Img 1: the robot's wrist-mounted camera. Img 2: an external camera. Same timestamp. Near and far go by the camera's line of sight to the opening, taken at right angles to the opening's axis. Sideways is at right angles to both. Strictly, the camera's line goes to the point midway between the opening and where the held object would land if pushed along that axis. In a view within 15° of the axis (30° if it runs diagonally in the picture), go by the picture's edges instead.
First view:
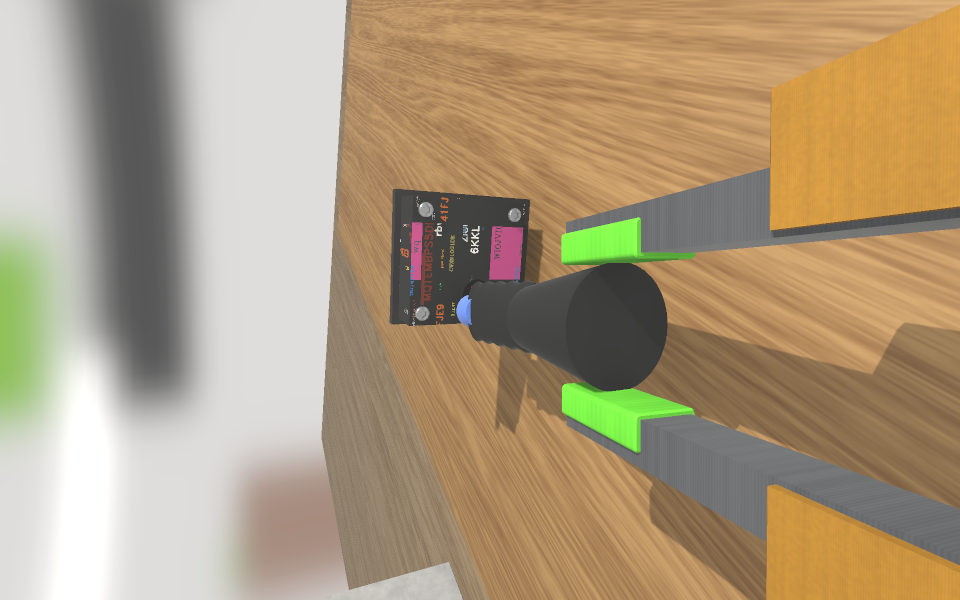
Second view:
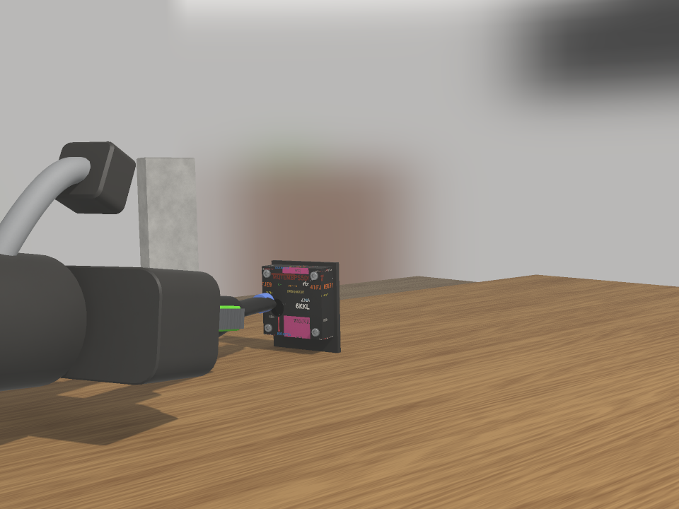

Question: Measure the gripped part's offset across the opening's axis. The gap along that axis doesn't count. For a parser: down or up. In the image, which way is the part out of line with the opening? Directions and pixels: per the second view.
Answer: up
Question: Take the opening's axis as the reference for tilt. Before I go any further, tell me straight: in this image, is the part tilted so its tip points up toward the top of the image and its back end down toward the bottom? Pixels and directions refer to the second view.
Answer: Yes
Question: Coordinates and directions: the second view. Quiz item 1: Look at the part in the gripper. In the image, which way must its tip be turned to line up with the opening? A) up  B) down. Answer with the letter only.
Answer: B
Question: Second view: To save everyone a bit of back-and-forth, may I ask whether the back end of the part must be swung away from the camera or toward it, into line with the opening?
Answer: Away
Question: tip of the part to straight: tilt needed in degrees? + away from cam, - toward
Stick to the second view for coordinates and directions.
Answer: -8°
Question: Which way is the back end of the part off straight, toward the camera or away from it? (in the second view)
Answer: Toward the camera, by 8°.
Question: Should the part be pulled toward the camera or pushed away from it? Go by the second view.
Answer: pulled
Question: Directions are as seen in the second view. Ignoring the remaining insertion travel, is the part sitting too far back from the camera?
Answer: Yes.
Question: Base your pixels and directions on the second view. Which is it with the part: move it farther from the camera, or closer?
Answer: Move it closer to the camera, 5.1 mm.
